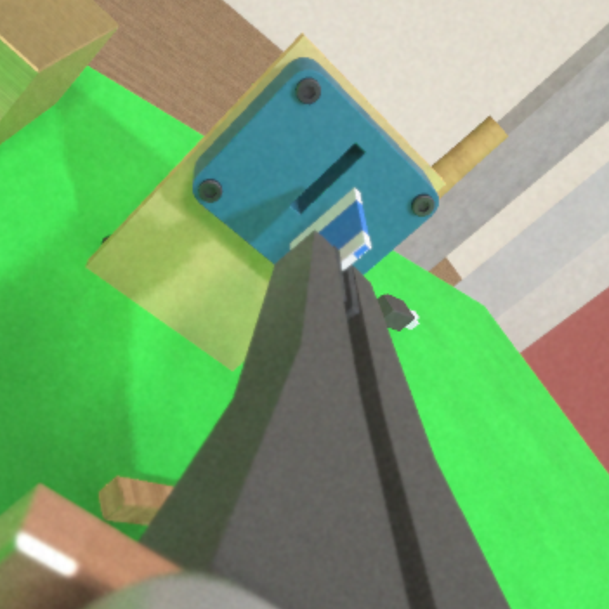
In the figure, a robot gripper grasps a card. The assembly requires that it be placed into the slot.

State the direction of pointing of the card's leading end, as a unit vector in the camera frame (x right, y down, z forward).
[-0.01, -0.54, 0.84]
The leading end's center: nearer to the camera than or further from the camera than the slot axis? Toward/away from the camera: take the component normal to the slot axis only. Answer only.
further
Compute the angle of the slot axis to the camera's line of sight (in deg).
24°
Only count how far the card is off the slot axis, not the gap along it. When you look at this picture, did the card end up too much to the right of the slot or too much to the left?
left
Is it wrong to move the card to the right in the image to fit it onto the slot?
No
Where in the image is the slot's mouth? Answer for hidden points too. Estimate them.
(327,179)
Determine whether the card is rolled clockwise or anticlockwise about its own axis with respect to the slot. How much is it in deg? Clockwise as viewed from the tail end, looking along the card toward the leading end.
clockwise, 1°
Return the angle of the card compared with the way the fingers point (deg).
0°
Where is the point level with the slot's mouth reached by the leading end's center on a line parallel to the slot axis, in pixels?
(318,195)
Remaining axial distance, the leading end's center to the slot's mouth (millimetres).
15.2 mm
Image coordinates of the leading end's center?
(324,218)
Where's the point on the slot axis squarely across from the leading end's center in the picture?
(333,201)
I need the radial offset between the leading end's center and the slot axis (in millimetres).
5.4 mm
